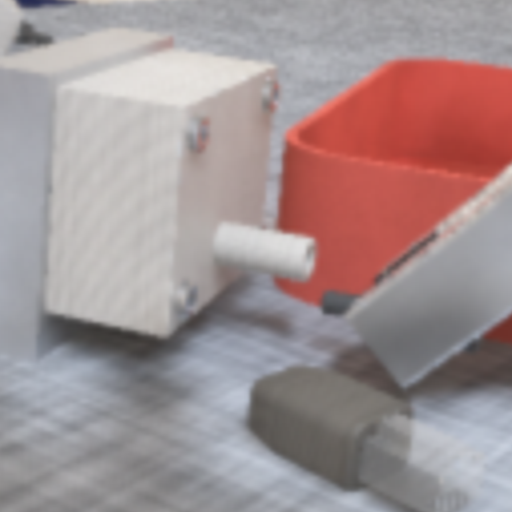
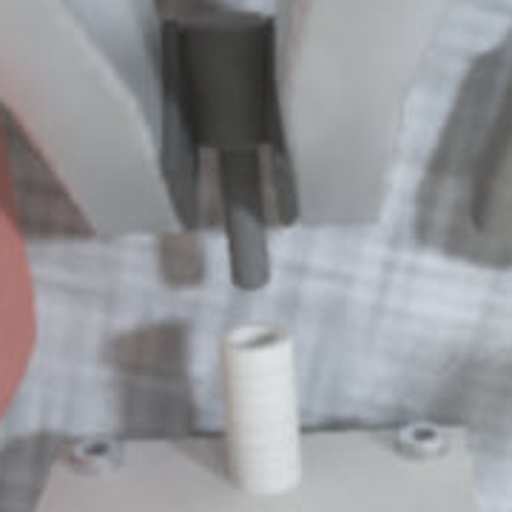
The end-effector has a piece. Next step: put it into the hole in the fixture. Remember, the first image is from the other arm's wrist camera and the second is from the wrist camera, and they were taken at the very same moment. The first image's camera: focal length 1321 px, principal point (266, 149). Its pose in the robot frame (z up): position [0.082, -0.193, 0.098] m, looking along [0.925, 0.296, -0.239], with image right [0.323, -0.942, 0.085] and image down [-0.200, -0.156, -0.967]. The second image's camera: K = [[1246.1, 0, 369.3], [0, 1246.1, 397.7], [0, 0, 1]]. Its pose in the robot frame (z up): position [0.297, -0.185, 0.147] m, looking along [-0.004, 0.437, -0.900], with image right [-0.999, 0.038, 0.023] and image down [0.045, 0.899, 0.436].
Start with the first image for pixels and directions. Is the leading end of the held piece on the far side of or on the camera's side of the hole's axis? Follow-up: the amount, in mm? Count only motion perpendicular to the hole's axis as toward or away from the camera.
Far side, 3.1 mm

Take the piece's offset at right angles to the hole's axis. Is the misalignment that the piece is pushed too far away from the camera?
Yes

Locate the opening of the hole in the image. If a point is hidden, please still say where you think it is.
(309, 260)

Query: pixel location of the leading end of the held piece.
(322, 301)

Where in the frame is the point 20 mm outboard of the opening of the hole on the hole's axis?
(414, 280)

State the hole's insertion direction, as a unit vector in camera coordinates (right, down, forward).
[-0.94, -0.16, 0.30]

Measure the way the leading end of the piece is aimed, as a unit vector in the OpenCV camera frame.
[-0.95, -0.13, 0.29]

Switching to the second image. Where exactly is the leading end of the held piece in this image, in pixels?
(251, 285)

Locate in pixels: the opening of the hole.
(254, 336)

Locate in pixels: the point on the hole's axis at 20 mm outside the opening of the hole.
(238, 158)

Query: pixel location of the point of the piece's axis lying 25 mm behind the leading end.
(229, 65)

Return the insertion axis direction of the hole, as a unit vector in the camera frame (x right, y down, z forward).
[0.04, 0.90, 0.44]

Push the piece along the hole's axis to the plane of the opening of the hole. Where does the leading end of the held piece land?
(253, 310)

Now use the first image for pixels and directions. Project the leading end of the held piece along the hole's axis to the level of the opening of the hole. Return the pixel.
(306, 297)
